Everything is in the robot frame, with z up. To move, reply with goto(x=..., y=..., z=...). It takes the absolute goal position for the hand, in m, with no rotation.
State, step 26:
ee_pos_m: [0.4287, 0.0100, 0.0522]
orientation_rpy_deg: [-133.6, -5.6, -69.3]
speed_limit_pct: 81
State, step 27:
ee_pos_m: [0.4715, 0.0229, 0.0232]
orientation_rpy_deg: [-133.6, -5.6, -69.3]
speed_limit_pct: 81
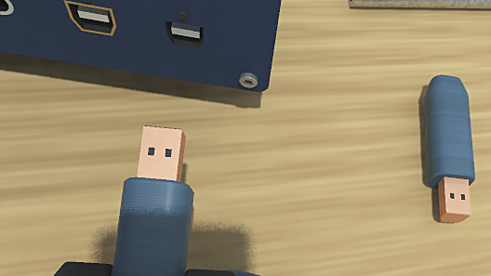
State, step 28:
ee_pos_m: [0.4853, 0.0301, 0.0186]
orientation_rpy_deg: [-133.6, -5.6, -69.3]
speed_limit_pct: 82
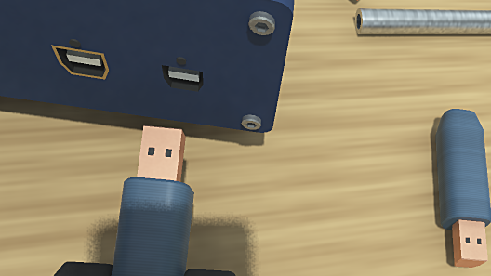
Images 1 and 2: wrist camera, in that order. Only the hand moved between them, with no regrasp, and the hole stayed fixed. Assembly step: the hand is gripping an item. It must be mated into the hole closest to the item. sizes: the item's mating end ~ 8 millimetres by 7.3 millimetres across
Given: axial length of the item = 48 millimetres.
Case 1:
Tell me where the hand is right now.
[0.4853, 0.0301, 0.0186]

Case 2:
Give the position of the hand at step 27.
[0.4715, 0.0229, 0.0232]
